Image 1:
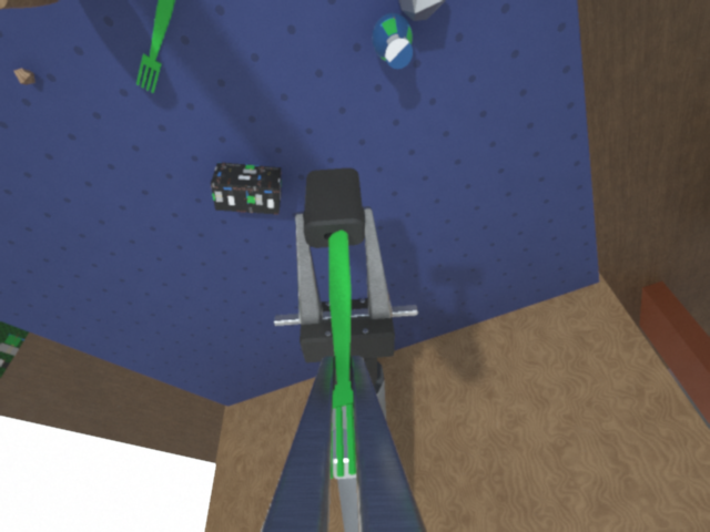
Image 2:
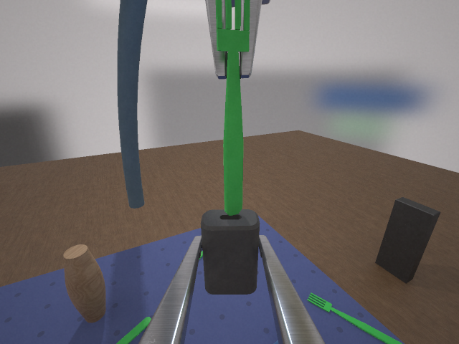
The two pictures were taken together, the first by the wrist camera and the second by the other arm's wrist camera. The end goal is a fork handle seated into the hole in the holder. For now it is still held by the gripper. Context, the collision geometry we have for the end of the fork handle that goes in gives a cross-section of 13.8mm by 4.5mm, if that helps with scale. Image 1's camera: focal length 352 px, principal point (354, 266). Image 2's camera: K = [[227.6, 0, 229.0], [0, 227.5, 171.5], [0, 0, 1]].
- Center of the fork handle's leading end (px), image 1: (337, 233)
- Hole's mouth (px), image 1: (335, 235)
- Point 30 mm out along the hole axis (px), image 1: (336, 269)
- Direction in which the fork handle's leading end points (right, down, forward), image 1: [-0.06, -0.75, 0.66]
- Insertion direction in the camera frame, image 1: [-0.06, -0.75, 0.66]
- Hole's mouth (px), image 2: (230, 217)
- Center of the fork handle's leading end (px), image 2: (233, 213)
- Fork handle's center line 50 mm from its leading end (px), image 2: (233, 147)
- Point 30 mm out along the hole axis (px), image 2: (230, 178)
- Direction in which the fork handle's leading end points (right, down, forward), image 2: [0.01, 0.92, 0.38]
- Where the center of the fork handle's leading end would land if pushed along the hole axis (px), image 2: (233, 214)
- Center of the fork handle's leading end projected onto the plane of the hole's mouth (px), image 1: (337, 232)
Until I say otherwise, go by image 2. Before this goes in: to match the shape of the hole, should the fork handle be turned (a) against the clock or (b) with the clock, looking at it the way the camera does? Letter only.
b
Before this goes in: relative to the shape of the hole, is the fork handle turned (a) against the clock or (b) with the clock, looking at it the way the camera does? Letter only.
a
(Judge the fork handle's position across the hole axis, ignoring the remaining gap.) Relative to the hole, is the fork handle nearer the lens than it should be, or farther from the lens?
Farther
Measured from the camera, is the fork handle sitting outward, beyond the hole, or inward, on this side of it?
Outward
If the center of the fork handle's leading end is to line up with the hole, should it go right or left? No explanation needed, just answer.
Left
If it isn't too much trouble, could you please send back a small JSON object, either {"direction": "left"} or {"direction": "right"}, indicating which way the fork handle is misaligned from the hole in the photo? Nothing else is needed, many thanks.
{"direction": "right"}
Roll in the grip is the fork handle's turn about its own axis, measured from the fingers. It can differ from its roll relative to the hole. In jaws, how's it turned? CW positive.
-29°
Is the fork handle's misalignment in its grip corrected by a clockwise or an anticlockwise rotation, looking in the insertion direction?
Clockwise
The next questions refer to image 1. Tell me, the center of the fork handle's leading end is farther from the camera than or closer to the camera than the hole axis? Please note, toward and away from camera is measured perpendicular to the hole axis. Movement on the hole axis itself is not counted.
Closer
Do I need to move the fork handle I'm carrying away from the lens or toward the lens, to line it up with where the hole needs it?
I need to move it away from the lens.
